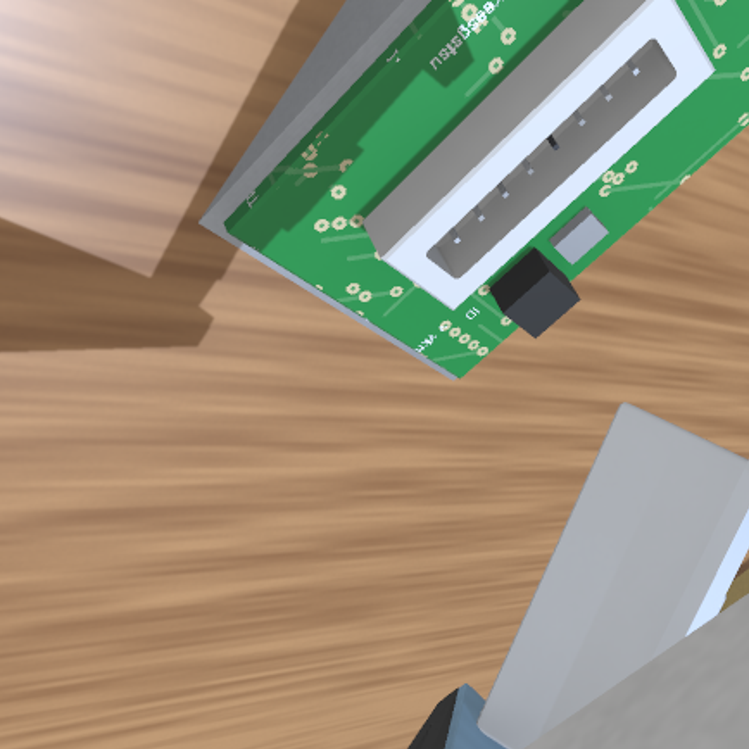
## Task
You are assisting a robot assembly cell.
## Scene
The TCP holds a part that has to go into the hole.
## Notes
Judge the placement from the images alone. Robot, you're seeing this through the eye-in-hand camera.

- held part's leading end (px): (557, 570)
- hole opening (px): (548, 167)
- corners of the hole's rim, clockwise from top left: (423, 254), (653, 35), (679, 75), (457, 280)
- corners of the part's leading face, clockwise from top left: (620, 399), (644, 410), (502, 719), (471, 728)
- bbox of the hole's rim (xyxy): [423, 35, 679, 280]
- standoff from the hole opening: 50 mm
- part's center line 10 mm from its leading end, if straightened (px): (598, 651)
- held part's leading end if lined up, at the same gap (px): (744, 472)
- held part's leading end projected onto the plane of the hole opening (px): (392, 250)
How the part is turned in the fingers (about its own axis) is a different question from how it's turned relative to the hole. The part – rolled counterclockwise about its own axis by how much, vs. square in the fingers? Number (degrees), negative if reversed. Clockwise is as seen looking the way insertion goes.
2
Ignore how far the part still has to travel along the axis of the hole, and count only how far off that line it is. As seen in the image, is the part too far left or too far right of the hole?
Too far left
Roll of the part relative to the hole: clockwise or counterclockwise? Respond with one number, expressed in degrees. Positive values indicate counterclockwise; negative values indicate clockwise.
5
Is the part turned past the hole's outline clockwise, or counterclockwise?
counterclockwise
